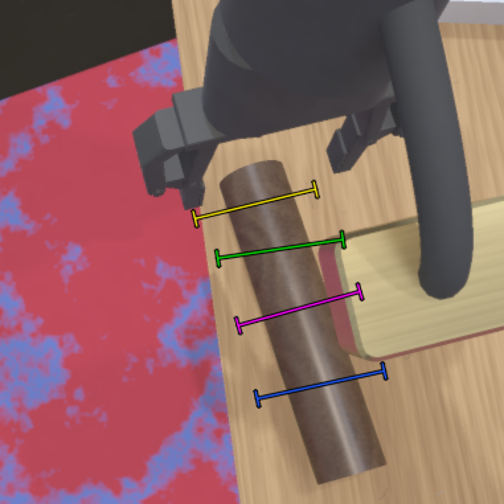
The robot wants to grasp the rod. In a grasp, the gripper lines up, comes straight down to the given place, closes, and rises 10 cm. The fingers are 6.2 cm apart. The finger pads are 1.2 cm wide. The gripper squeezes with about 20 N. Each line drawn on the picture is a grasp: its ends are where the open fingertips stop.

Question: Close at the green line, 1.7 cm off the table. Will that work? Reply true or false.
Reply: true
